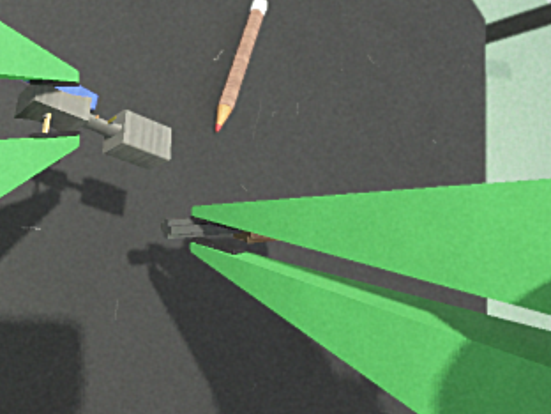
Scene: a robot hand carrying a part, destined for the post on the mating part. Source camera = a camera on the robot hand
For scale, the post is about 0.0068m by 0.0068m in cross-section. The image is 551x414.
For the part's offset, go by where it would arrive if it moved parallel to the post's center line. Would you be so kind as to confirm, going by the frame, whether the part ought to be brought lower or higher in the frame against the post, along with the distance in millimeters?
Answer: Lower, 28 mm
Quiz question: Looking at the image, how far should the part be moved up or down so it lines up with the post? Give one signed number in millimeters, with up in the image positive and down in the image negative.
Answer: -28 mm
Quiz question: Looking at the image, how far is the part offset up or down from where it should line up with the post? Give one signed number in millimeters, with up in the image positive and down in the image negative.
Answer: +28 mm
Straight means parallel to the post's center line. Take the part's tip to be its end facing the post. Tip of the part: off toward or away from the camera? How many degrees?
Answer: Away, 3.1°
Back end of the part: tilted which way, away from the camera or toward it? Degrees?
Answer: Toward the camera, 3.1°
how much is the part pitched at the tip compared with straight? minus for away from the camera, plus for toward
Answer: -3.1°
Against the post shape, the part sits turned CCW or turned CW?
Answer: CCW
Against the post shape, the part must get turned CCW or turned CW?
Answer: CW
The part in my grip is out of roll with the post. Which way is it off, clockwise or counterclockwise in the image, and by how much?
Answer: Counterclockwise, by 23.2°.
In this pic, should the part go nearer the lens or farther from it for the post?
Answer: Farther
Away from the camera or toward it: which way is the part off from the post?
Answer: toward
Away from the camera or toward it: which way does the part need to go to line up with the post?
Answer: away
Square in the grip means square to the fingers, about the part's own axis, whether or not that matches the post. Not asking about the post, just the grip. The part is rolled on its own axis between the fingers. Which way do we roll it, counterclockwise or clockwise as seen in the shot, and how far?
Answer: Clockwise, 23.1°
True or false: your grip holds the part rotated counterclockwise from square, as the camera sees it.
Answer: True
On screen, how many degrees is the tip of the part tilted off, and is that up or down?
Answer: 17.3°, down
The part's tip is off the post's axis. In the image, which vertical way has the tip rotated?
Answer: Down
